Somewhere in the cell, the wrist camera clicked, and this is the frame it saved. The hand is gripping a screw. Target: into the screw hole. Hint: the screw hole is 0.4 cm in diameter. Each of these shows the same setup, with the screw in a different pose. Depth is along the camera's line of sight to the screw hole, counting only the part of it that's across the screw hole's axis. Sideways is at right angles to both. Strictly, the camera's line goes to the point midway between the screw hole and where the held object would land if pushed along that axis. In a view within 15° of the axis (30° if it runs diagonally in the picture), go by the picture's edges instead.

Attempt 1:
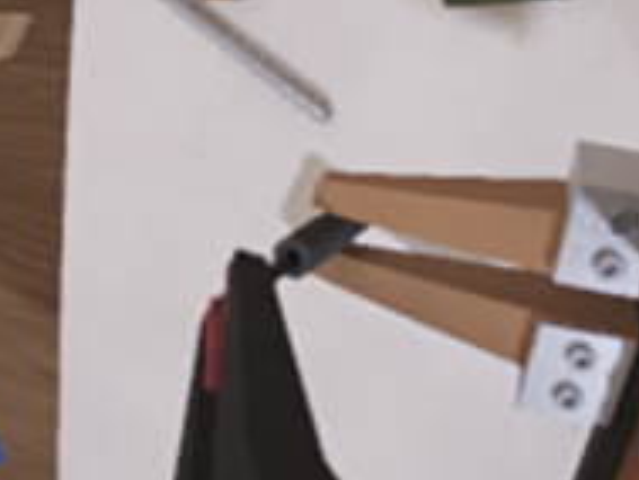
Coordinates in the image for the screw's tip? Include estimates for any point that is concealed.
[281, 266]
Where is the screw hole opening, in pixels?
[291, 259]

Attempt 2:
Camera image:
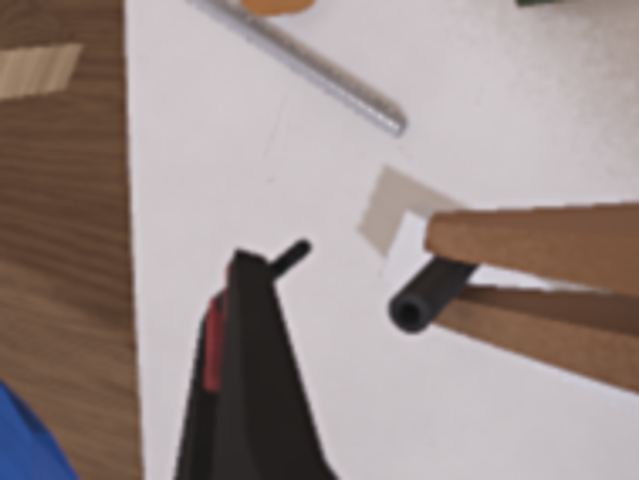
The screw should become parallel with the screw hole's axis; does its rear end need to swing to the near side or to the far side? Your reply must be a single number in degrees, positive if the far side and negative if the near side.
-3
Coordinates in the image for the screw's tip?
[305, 245]
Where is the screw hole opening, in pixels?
[408, 313]

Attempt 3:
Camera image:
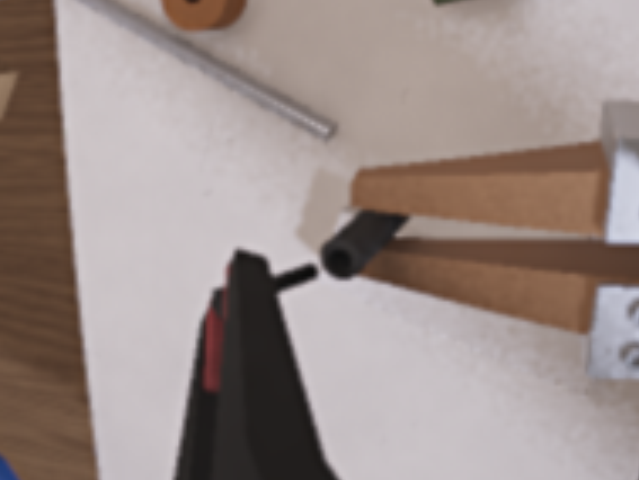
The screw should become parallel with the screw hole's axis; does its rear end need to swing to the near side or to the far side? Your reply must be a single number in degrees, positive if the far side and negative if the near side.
-3
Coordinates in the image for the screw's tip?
[312, 271]
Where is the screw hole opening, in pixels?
[339, 260]

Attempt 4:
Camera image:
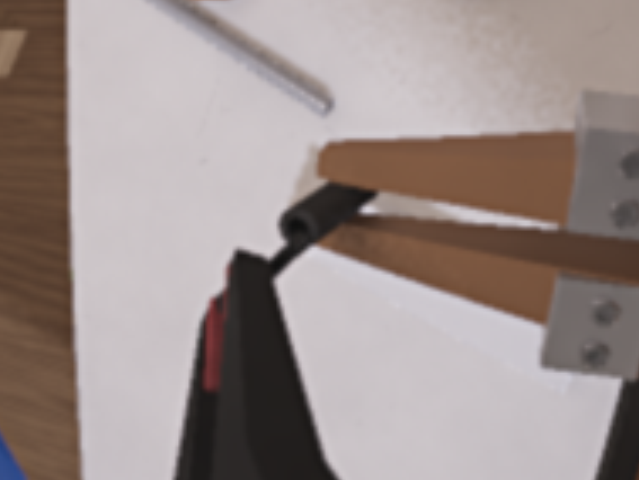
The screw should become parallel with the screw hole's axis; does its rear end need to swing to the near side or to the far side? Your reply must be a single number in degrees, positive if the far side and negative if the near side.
-7
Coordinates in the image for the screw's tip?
[303, 239]
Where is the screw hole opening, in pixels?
[297, 229]

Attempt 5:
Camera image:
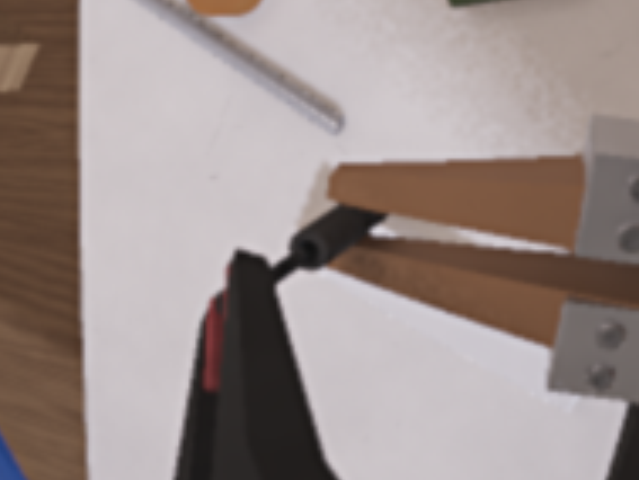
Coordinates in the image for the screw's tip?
[300, 257]
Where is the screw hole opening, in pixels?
[308, 251]

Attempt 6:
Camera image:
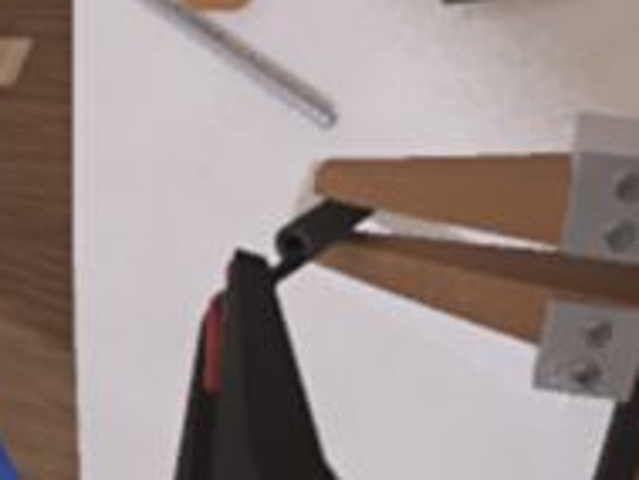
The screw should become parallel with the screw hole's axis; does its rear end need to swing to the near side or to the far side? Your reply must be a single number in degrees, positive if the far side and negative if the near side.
1
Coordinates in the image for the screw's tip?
[299, 258]
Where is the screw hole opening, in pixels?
[293, 246]

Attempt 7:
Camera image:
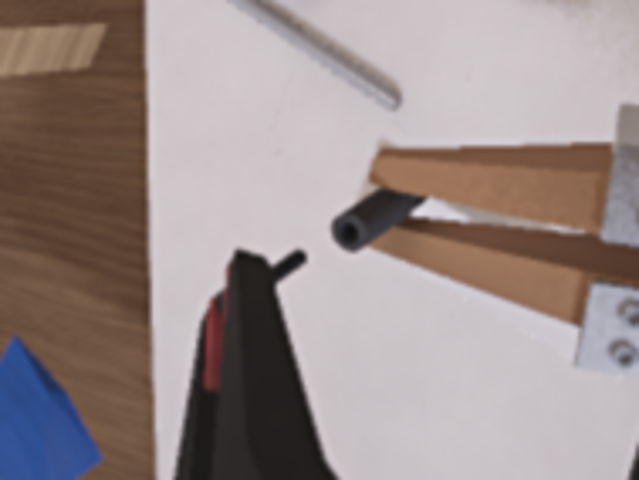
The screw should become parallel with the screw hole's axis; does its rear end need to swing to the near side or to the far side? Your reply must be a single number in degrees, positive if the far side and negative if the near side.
5
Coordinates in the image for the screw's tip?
[300, 256]
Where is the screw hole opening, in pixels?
[348, 233]

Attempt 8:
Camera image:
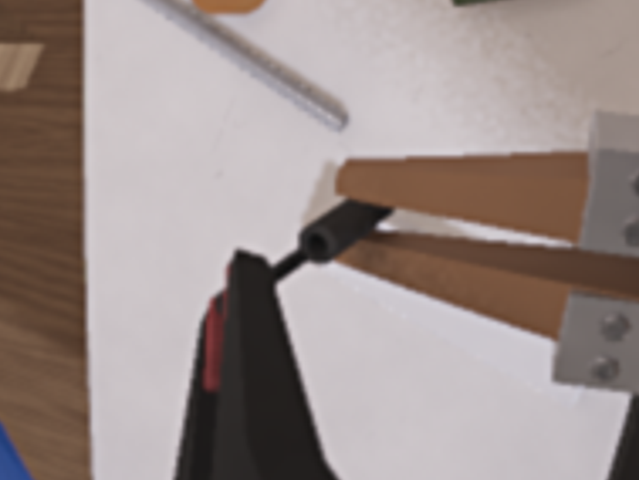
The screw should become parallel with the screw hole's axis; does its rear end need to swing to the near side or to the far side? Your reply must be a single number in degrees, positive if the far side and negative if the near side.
0
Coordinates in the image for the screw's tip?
[300, 256]
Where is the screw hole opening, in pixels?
[316, 245]
